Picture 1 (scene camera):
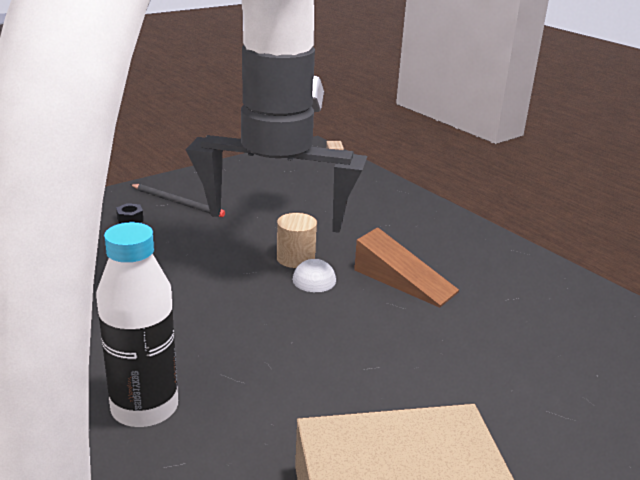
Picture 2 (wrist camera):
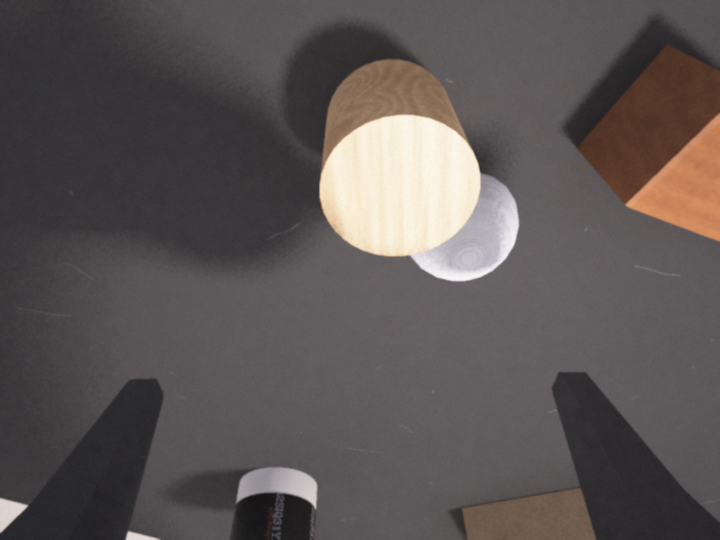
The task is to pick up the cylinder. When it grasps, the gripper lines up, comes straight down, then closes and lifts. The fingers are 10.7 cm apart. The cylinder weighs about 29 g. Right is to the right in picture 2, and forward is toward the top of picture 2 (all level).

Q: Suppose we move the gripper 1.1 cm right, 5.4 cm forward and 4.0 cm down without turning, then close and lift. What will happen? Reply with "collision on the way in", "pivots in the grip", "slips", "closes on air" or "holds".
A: holds

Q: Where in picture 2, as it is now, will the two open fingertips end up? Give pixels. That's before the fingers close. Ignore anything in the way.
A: [192, 134] and [598, 129]

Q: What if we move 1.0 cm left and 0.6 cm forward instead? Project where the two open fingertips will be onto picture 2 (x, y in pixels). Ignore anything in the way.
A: [116, 373] and [523, 366]

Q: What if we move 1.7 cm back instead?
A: [176, 421] and [539, 415]

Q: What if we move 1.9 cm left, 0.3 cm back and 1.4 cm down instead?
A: [114, 355] and [474, 349]

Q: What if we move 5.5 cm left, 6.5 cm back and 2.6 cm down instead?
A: [89, 431] and [355, 427]
